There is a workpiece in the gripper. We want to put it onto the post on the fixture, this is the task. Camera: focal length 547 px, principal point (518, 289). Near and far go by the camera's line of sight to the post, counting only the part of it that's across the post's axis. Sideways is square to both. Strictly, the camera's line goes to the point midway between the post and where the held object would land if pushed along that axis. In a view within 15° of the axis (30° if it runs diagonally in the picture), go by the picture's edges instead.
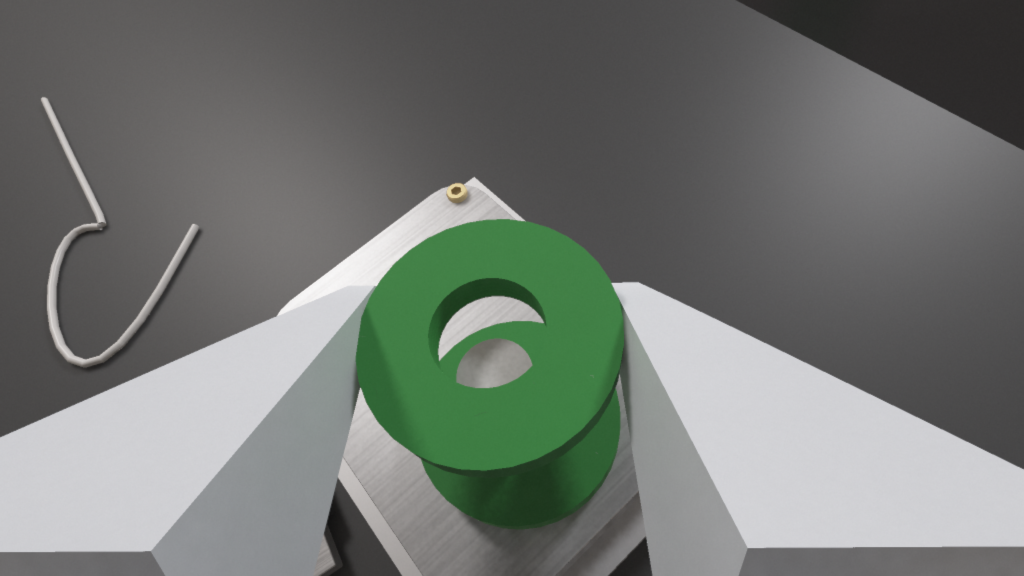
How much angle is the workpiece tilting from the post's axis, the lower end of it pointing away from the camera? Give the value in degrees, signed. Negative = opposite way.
0.9
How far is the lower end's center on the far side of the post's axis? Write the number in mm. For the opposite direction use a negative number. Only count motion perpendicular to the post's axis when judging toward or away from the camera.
3.6
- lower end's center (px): (493, 346)
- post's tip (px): (494, 374)
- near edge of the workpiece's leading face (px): (552, 461)
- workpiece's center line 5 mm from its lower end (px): (488, 333)
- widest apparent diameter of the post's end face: 79 px
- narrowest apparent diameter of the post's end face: 72 px
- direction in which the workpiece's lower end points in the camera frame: [0.12, 0.47, 0.87]
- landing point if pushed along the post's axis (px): (495, 350)
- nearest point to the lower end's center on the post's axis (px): (492, 370)
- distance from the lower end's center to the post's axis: 4.1 mm
